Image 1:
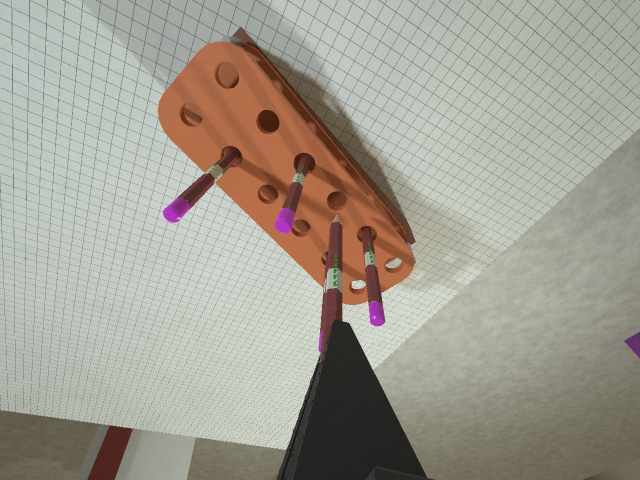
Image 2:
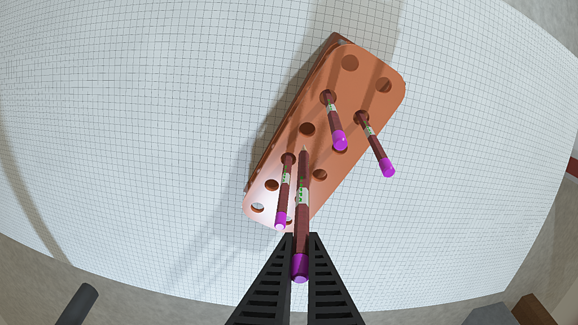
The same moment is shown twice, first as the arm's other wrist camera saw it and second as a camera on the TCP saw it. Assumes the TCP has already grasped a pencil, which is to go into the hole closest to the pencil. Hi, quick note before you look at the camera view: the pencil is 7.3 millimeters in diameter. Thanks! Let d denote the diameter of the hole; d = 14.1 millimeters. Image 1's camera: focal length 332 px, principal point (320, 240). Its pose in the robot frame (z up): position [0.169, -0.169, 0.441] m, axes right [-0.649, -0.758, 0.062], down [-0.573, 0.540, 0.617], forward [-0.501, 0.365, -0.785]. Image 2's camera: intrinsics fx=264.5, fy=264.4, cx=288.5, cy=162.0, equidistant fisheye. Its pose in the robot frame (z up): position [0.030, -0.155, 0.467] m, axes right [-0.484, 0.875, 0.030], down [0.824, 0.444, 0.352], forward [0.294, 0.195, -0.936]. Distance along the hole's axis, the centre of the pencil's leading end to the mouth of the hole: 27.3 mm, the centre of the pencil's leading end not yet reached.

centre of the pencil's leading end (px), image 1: (336, 215)
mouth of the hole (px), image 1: (337, 201)
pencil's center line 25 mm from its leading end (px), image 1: (335, 236)
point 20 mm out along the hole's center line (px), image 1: (336, 214)
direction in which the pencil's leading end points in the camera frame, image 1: [0.06, -0.50, 0.86]
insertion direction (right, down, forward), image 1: [0.06, -0.50, 0.86]
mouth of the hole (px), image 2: (307, 129)
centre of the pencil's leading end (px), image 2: (304, 145)
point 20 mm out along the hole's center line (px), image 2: (307, 140)
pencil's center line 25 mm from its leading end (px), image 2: (303, 161)
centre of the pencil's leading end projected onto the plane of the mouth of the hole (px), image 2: (304, 130)
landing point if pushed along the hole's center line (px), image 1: (337, 197)

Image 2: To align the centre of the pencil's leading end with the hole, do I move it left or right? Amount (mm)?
2.4 mm right

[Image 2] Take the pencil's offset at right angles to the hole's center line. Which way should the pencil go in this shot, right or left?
It should go right.

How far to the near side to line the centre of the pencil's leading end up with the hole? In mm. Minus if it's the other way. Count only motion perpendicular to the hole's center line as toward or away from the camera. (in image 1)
-2.5
